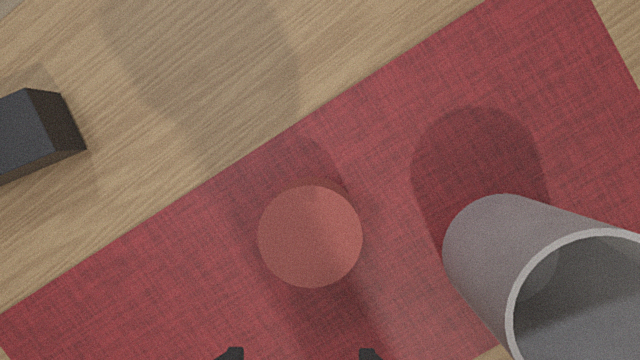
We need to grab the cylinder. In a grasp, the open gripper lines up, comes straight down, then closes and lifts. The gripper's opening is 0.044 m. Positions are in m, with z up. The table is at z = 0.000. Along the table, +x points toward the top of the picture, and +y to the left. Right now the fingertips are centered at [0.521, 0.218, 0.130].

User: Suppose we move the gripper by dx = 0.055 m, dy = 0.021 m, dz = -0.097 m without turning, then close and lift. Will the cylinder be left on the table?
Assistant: Yes.

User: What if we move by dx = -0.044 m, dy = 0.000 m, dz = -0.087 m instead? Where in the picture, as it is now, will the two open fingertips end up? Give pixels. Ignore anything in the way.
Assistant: [276, 340] and [346, 341]

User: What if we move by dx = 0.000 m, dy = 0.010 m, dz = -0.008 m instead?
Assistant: [222, 343] and [331, 344]
